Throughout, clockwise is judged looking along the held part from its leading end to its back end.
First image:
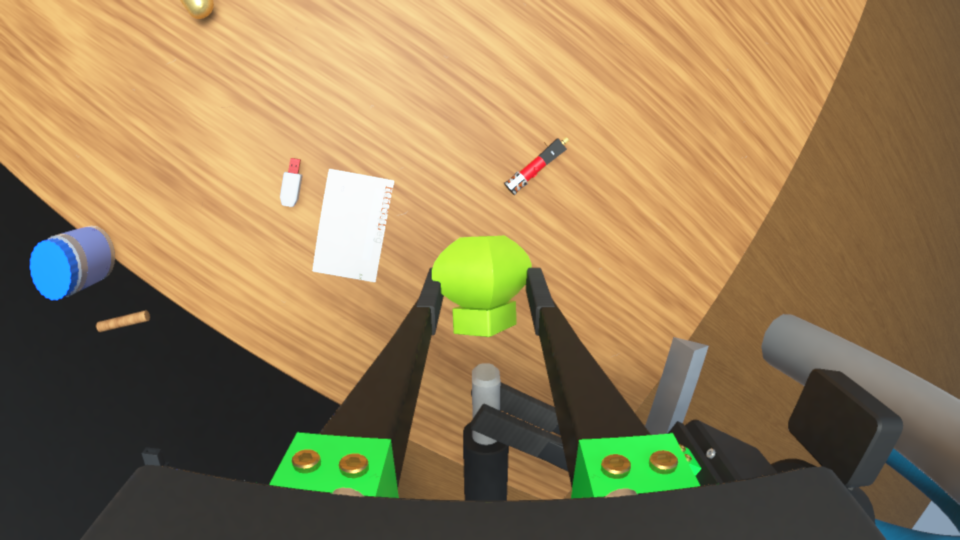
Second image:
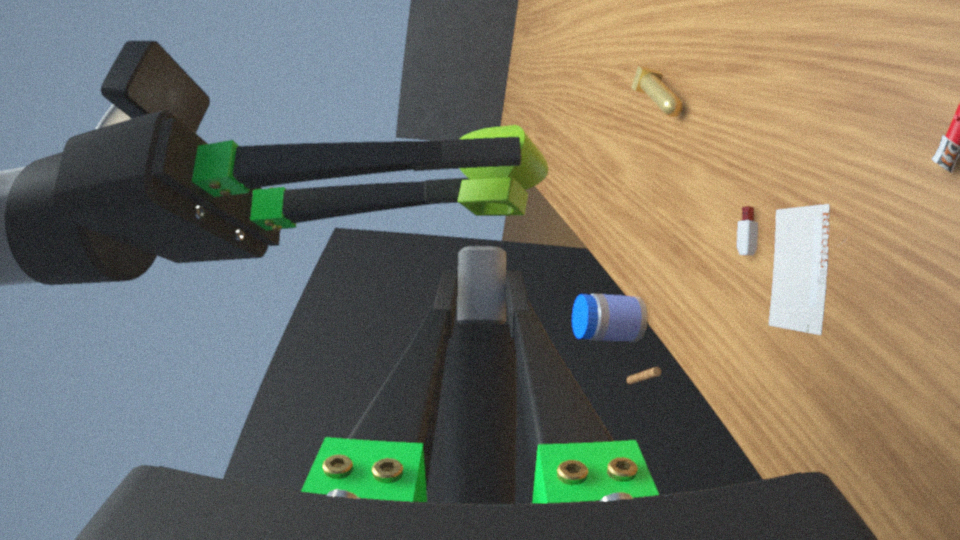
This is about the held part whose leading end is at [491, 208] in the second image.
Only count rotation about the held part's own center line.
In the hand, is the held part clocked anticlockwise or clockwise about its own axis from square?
anticlockwise
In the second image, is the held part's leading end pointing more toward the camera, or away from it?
toward
